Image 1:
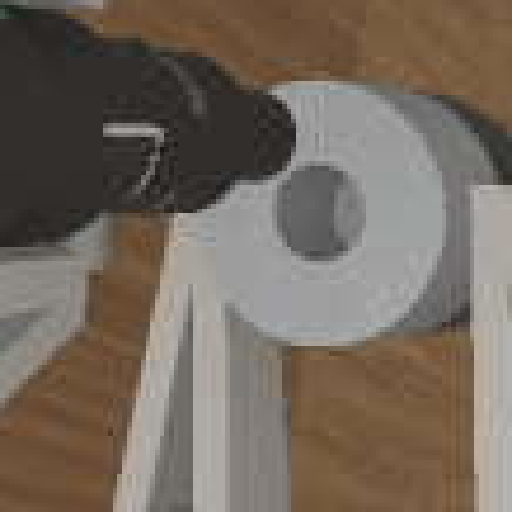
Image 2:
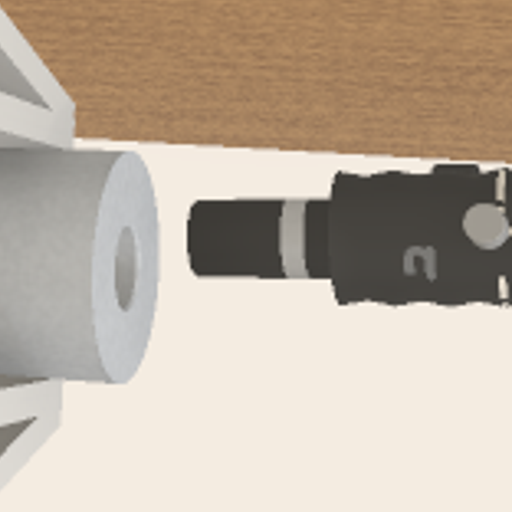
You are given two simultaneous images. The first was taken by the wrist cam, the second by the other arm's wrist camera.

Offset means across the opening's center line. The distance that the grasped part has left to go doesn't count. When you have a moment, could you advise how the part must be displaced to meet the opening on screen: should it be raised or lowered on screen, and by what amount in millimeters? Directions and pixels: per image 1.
Lowered, 5.8 mm
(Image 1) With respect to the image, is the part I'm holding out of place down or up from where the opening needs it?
up
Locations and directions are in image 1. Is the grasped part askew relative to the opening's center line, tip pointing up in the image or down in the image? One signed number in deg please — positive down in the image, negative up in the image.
0
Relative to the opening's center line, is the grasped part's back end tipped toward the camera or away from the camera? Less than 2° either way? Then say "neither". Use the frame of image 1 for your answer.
Away
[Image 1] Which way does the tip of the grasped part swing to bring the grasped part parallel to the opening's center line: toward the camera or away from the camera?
Away
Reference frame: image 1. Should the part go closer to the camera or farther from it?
Closer
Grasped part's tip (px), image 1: (256, 135)
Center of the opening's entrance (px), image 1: (316, 212)
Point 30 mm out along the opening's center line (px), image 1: (149, 213)
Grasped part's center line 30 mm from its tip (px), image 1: (60, 127)
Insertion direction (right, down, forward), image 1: [0.55, 0.09, 0.83]
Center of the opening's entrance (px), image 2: (127, 267)
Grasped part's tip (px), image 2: (196, 238)
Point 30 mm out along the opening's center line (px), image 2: (481, 285)
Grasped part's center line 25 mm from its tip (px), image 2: (483, 237)
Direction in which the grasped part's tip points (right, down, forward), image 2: [-0.91, 0.02, 0.42]
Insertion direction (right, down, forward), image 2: [-0.91, -0.02, 0.42]
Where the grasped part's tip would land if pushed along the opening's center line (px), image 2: (147, 236)
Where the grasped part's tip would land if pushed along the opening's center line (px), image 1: (279, 137)
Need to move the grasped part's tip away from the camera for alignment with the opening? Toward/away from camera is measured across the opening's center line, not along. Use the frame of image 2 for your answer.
No
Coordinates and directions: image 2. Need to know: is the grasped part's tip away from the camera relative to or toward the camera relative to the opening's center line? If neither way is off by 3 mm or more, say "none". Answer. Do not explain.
Away
